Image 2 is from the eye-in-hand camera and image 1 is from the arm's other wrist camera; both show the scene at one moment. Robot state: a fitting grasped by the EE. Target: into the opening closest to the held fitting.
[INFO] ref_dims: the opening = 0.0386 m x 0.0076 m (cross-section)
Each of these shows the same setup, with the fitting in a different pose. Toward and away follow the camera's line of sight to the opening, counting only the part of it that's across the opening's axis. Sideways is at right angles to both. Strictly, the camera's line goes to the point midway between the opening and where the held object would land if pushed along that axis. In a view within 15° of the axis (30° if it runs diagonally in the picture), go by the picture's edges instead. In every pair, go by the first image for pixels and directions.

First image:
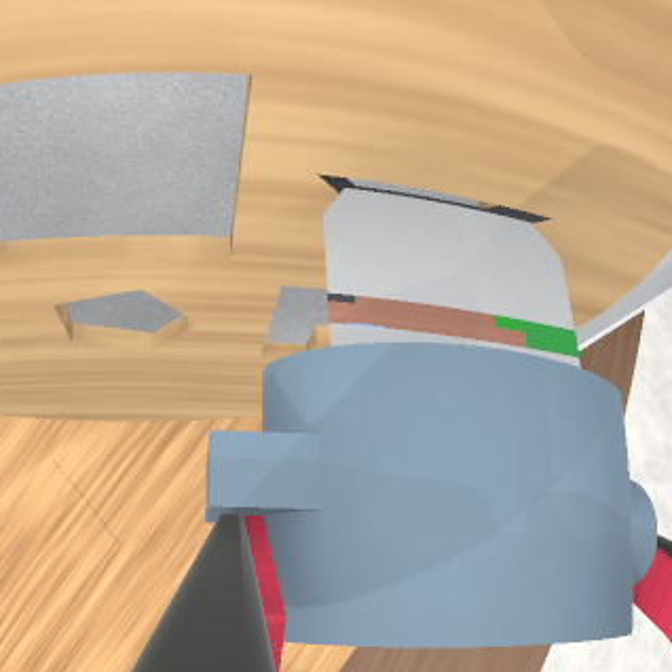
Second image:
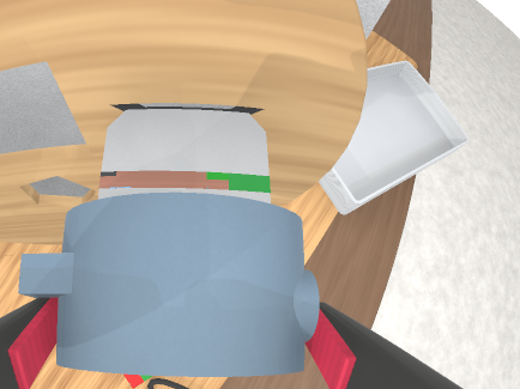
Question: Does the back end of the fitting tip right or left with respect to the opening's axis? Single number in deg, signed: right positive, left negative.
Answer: 0
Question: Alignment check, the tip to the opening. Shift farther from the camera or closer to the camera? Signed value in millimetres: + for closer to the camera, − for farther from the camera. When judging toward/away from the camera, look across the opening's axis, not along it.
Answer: 0.0
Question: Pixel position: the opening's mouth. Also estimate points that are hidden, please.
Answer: [435, 207]

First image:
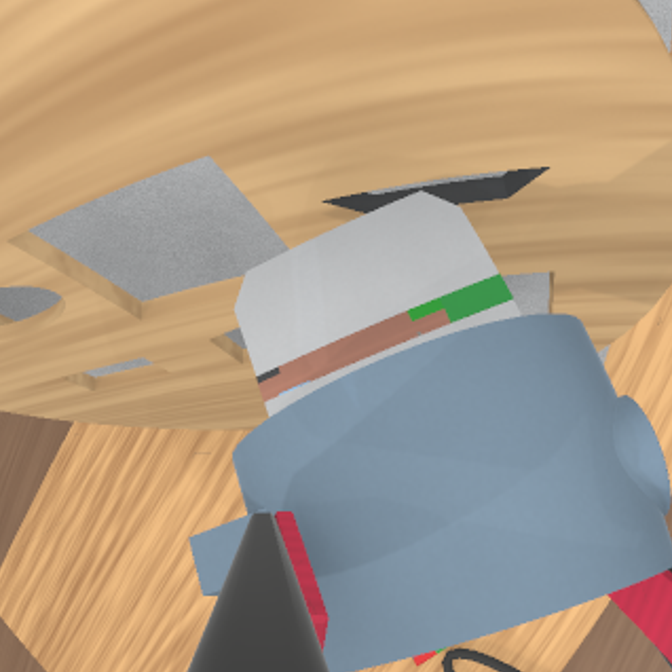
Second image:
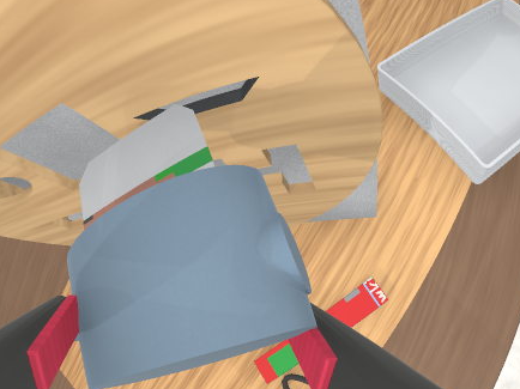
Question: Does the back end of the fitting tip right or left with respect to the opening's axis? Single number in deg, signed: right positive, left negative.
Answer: 17
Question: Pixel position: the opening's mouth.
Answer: [437, 193]

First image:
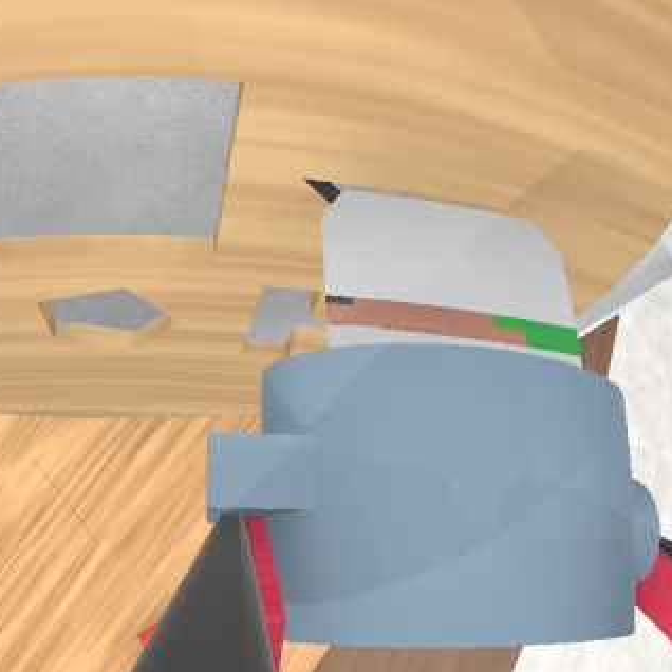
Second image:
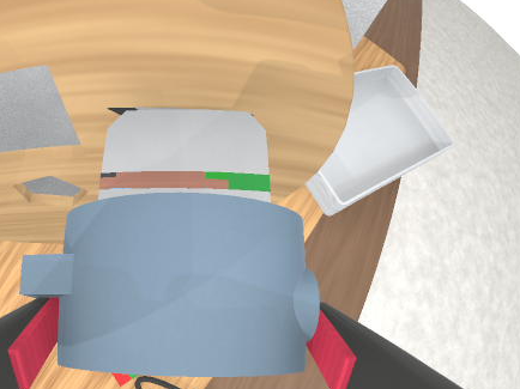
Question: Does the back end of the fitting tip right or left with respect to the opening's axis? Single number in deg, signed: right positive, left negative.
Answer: 0
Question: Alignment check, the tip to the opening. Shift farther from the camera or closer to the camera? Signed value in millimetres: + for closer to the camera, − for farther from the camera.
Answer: -2.3
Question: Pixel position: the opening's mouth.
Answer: [416, 212]

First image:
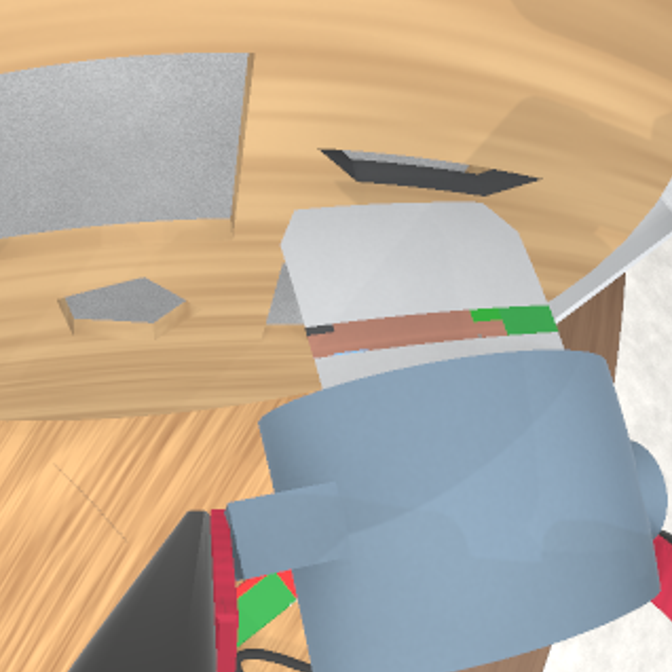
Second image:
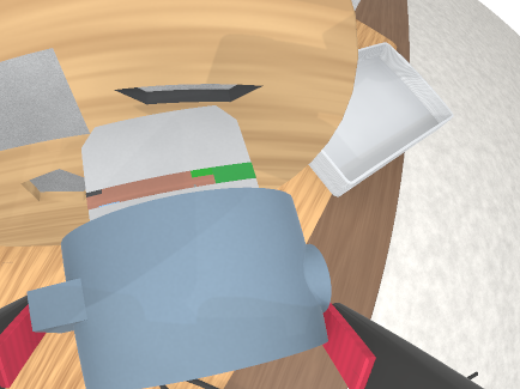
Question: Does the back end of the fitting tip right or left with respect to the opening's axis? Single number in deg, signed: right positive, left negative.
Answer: 8
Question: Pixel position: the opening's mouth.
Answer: [431, 174]
